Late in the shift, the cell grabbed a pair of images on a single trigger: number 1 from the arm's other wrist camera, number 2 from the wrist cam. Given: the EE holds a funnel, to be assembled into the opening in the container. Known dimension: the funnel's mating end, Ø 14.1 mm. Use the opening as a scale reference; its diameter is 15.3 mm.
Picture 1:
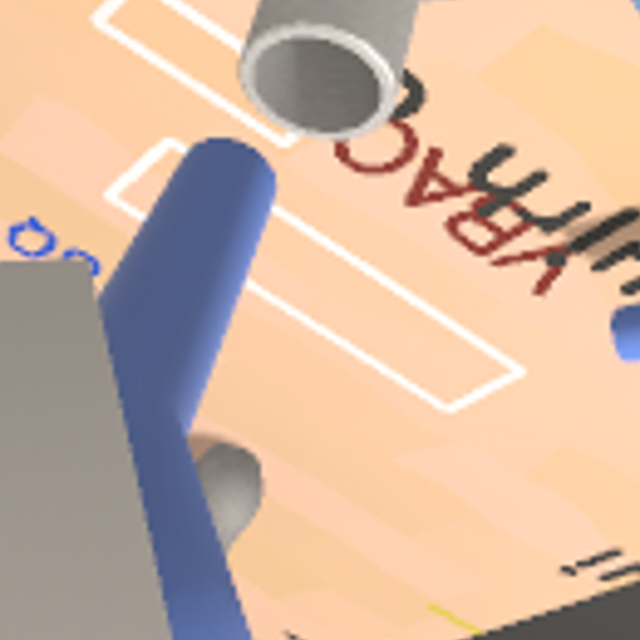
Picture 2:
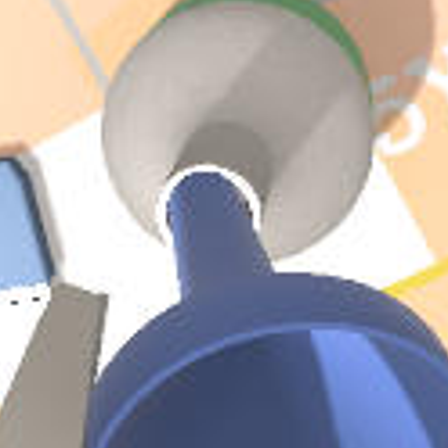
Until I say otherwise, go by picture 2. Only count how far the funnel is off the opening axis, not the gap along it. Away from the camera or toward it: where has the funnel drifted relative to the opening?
Toward it
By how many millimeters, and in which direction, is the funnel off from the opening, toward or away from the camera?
7.2 mm toward the camera
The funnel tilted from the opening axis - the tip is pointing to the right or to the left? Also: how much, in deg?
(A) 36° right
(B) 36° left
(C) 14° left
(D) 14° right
C
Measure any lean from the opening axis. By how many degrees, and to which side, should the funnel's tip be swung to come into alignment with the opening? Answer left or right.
14 degrees, right
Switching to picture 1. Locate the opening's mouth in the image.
(316, 86)
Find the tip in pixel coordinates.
(227, 180)
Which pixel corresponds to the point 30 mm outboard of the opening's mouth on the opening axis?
(256, 288)
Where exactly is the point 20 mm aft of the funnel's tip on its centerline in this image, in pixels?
(176, 288)
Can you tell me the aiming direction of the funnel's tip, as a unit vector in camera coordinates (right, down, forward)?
[0.35, -0.59, 0.73]
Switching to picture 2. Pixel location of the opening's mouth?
(208, 216)
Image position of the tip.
(203, 202)
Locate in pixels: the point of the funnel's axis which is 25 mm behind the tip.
(224, 273)
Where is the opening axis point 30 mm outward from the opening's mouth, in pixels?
(184, 282)
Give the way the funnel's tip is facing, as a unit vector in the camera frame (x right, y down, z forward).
[-0.16, -0.40, 0.90]
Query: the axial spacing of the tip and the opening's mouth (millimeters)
14.4
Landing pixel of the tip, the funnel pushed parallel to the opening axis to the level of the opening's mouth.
(213, 176)
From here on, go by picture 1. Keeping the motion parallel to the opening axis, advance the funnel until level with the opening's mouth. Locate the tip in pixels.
(257, 90)
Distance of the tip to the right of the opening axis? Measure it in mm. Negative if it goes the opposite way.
-6.4
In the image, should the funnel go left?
No
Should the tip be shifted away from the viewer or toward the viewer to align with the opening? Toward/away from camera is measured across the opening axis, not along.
toward
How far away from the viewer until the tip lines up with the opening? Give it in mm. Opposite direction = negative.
-3.6
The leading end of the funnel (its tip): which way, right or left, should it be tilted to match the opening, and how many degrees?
Left, 4°
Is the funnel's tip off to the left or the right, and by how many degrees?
The right, 4°
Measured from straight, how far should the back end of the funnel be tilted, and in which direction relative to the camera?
14°, away from the camera
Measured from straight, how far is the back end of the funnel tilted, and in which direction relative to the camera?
14°, toward the camera
